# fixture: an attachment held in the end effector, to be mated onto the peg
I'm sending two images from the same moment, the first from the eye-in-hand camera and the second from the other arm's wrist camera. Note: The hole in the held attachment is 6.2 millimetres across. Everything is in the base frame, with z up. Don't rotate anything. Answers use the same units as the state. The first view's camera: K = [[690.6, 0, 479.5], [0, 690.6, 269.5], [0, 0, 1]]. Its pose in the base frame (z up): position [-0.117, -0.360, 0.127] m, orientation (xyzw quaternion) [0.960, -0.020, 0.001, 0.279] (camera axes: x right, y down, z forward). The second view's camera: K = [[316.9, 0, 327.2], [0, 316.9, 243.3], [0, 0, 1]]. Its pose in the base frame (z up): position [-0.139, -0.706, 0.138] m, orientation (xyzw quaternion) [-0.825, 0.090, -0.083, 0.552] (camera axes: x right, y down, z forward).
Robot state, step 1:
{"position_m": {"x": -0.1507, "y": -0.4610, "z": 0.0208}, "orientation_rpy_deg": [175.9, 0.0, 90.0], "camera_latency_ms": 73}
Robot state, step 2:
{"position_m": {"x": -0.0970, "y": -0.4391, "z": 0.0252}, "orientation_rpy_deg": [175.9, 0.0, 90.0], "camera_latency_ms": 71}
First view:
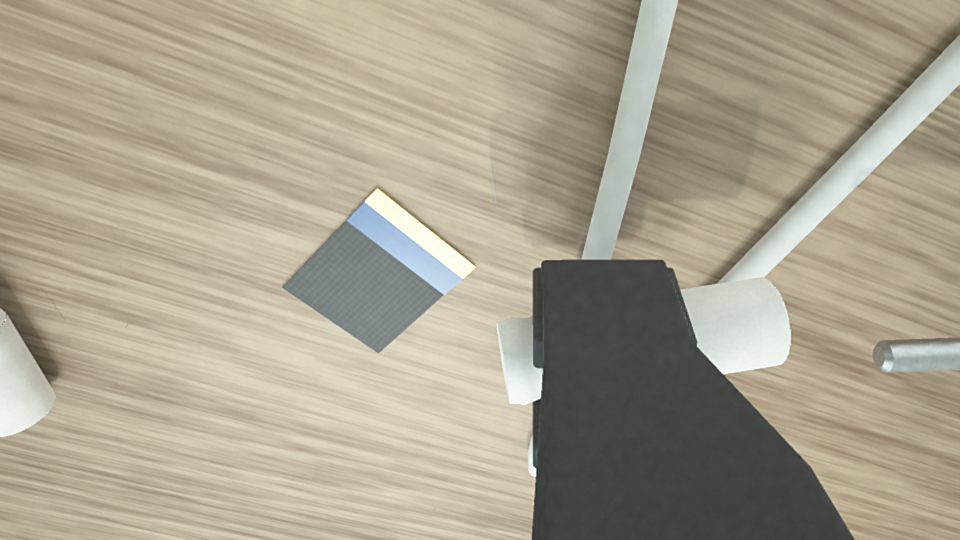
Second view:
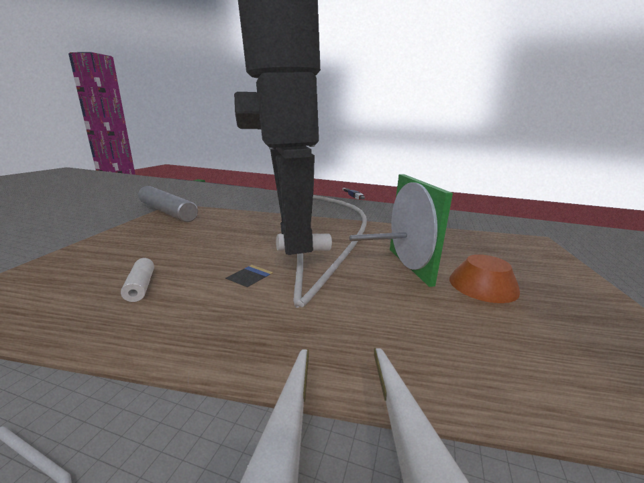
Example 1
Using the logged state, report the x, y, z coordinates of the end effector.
{"x": -0.0970, "y": -0.4391, "z": 0.0252}
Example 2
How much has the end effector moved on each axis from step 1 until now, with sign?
{"x": 0.0537, "y": 0.0219, "z": 0.0044}
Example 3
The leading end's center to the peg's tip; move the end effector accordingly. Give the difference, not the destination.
{"x": 0.0186, "y": -0.0052, "z": 0.0050}
